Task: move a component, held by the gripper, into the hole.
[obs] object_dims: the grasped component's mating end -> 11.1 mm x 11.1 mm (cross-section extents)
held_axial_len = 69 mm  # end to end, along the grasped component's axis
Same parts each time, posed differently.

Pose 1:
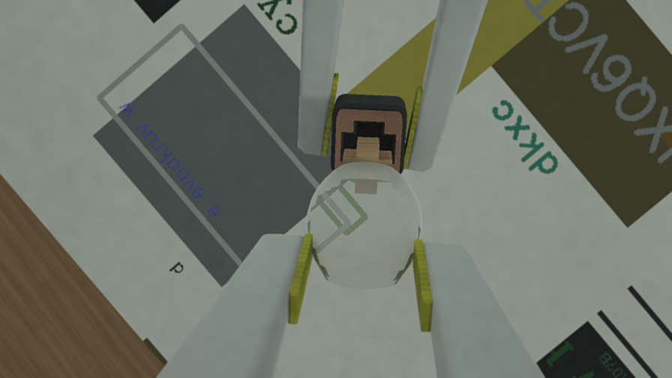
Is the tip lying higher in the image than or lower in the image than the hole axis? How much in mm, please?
0.0 mm
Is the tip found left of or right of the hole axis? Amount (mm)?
0.0 mm
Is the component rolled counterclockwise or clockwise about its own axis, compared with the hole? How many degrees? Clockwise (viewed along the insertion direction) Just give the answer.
0°

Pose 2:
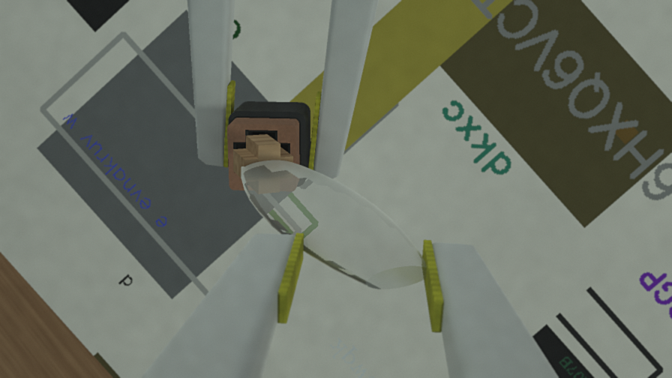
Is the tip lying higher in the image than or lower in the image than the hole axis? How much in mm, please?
Higher, 2.2 mm
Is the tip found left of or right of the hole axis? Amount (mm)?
Left, 0.1 mm
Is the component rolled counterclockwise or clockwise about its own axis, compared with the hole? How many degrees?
Clockwise, 2°

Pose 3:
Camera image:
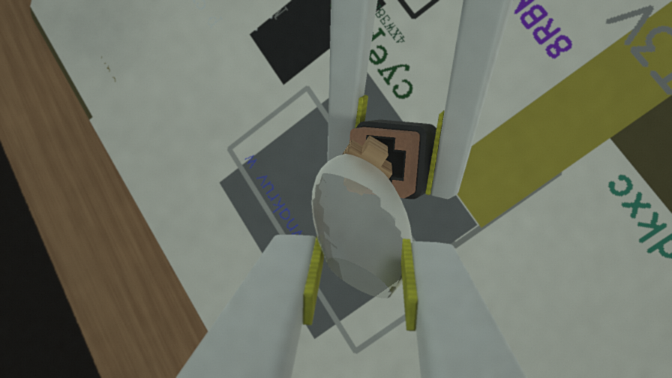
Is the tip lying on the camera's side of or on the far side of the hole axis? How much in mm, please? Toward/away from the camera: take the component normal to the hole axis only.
Camera's side, 1.5 mm
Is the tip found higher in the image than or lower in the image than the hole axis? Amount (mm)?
Higher, 1.7 mm
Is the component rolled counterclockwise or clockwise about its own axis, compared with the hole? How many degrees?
Clockwise, 29°

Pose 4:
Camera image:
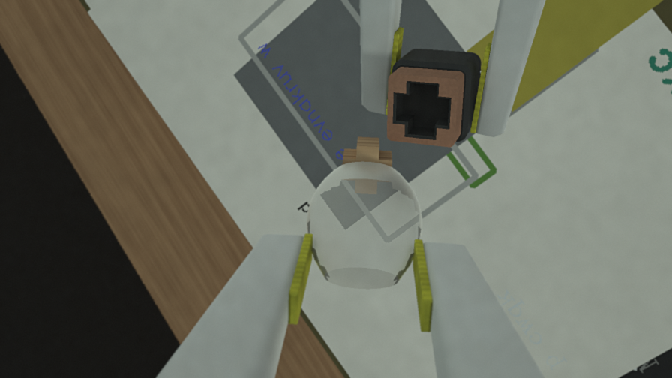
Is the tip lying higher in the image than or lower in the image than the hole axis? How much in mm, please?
Lower, 11.0 mm
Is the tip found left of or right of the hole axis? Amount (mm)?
Left, 10.8 mm
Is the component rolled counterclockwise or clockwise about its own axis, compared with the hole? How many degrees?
Clockwise, 1°

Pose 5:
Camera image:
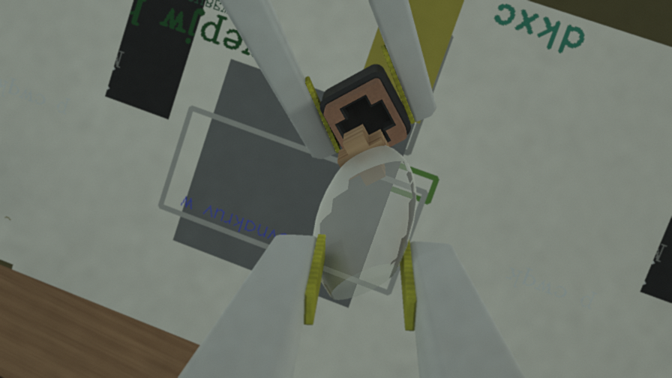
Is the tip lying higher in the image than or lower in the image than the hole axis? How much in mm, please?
Lower, 1.7 mm
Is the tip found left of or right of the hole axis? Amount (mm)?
Left, 0.2 mm
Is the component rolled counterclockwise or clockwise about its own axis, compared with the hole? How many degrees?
0°

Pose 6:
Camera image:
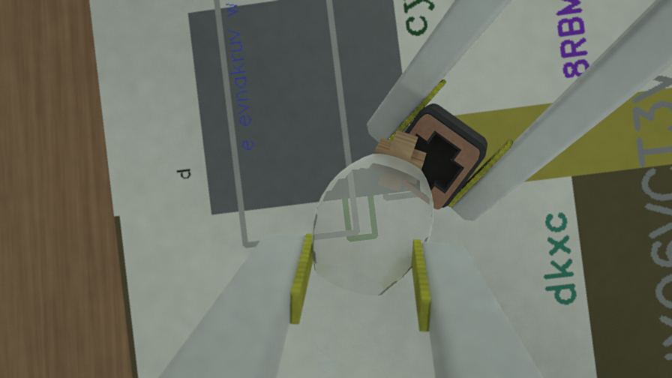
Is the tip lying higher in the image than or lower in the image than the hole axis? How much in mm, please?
Higher, 2.2 mm
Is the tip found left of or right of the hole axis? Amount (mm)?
Left, 6.9 mm
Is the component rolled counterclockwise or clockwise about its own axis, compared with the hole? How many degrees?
Counterclockwise, 16°

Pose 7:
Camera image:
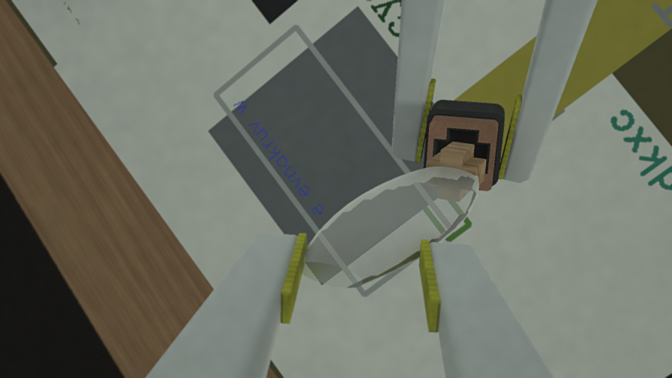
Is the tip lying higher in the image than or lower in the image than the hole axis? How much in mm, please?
Higher, 1.0 mm
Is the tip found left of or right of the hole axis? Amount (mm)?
Right, 1.1 mm
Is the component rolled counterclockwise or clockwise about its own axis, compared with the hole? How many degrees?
0°
